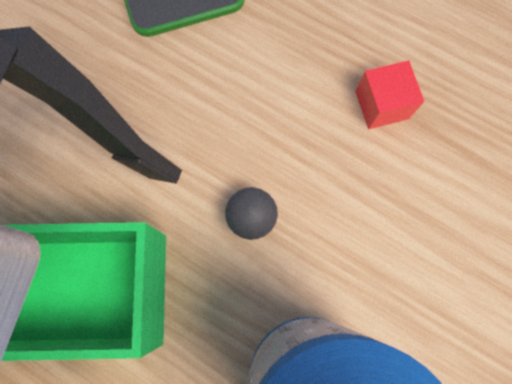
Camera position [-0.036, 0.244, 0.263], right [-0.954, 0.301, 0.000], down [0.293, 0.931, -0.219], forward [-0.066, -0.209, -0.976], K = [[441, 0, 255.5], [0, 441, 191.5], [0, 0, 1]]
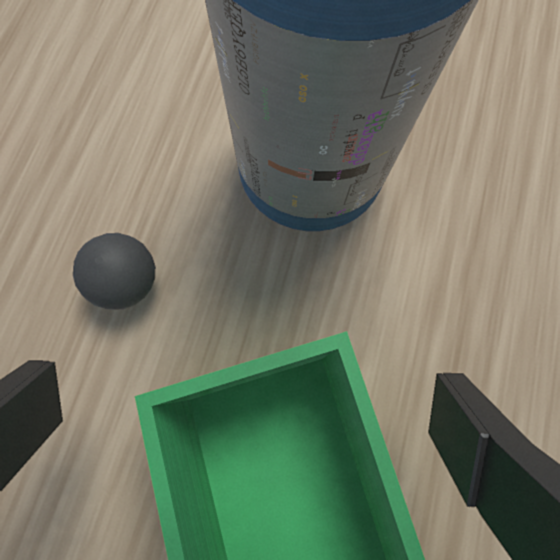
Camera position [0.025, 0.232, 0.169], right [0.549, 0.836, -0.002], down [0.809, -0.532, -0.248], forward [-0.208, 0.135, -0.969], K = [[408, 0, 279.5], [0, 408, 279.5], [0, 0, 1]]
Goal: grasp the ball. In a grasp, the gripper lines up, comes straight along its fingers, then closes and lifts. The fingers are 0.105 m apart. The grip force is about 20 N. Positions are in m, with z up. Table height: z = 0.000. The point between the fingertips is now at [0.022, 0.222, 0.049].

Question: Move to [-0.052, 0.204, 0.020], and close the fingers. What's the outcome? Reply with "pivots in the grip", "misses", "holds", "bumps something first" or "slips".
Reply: holds

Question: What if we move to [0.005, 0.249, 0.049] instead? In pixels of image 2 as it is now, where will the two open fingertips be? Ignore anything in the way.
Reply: [117, 291] and [467, 302]

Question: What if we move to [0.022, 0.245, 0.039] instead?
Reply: [142, 349] and [477, 359]

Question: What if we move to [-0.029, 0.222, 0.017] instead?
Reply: [45, 274] and [317, 281]
